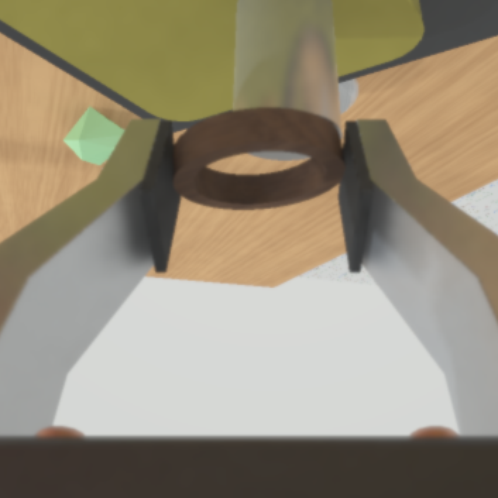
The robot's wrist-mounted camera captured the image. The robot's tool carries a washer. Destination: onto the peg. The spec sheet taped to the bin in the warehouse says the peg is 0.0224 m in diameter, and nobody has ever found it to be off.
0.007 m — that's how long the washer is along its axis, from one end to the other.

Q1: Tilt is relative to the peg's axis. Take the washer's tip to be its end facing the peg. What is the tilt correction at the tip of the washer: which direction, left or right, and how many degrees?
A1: Right, 4.9°

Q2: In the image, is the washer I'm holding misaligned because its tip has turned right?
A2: No

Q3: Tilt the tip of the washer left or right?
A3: Right

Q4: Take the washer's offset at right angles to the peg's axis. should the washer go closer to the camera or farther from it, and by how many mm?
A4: farther from the camera, 2 mm

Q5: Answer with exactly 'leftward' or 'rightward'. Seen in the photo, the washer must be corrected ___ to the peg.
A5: rightward

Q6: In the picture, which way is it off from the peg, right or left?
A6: left

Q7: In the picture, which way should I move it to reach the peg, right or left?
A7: right
